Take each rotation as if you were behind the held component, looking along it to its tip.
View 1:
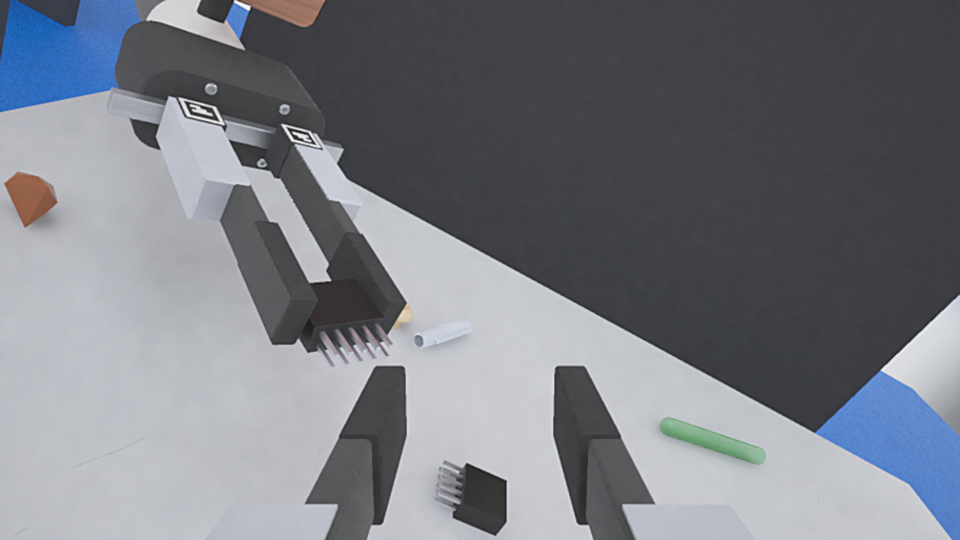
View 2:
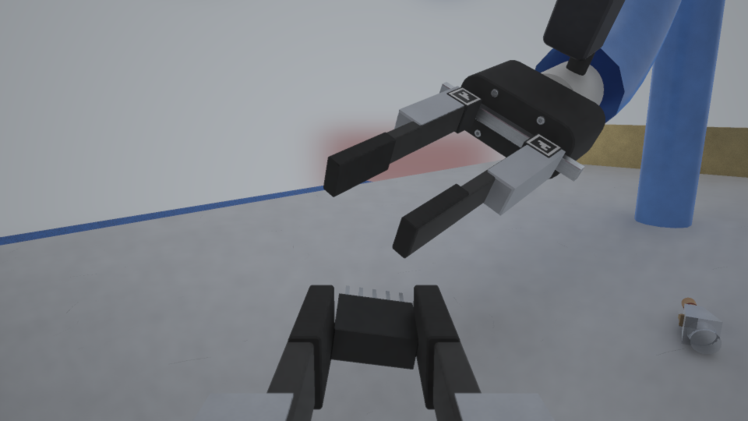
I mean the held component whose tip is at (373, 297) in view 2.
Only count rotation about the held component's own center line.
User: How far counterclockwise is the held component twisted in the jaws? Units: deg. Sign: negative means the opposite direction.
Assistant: -9
